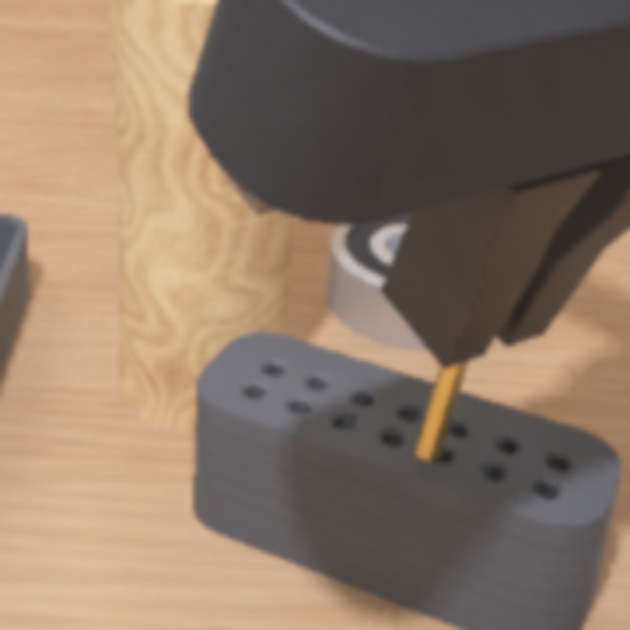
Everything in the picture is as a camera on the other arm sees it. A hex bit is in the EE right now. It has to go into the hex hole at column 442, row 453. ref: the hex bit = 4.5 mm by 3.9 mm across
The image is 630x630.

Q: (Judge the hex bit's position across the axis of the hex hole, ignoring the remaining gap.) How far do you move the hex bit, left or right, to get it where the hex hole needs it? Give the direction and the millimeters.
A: 2.8 mm right
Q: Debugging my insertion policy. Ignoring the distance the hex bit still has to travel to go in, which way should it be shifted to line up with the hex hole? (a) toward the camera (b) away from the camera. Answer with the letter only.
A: b
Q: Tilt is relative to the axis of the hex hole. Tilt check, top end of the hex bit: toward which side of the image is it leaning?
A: Right
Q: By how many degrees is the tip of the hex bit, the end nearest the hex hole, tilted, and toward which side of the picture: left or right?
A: 7° to the left
